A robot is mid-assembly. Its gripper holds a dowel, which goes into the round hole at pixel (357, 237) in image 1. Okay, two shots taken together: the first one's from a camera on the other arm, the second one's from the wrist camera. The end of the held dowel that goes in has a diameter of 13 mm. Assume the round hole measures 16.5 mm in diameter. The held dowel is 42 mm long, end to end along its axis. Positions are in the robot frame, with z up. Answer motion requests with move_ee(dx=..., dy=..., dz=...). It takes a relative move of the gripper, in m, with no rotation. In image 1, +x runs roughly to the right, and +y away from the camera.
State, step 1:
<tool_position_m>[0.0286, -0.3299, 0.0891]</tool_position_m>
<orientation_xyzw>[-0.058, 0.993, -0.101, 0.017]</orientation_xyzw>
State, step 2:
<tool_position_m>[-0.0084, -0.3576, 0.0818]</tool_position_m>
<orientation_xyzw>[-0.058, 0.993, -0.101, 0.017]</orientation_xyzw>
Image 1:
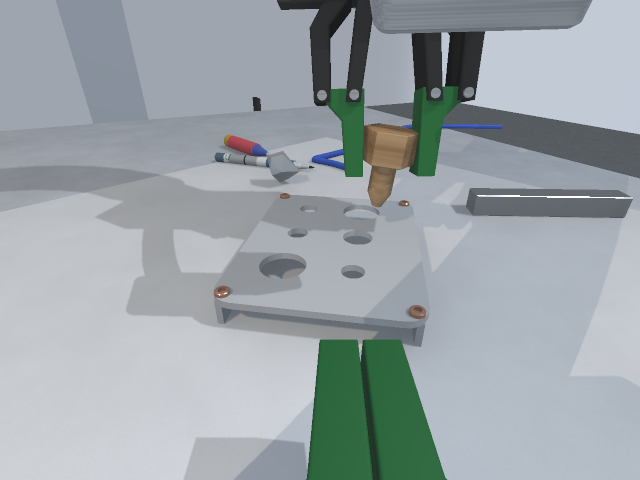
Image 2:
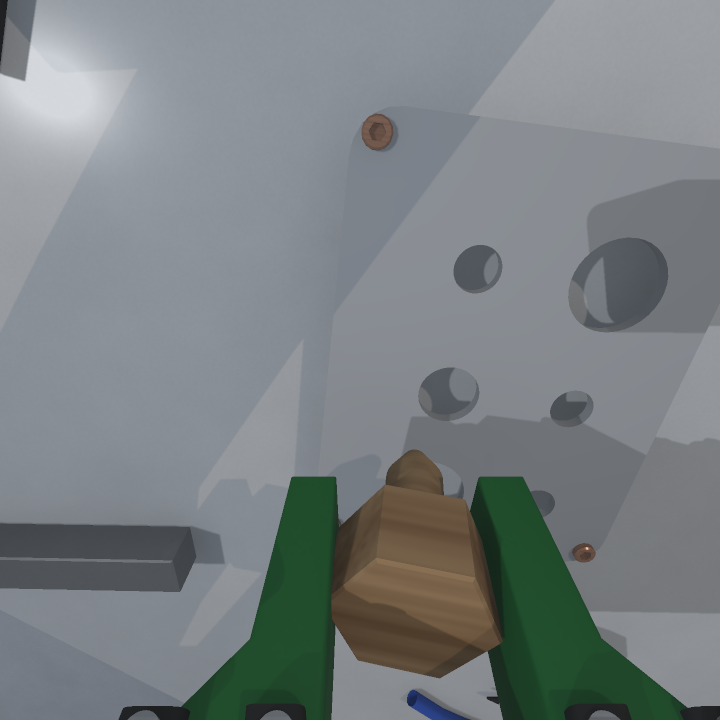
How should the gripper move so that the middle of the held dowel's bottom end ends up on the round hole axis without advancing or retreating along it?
move_ee(dx=-0.0090, dy=-0.0108, dz=0.0000)
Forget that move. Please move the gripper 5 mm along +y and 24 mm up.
move_ee(dx=0.0000, dy=0.0050, dz=0.0240)
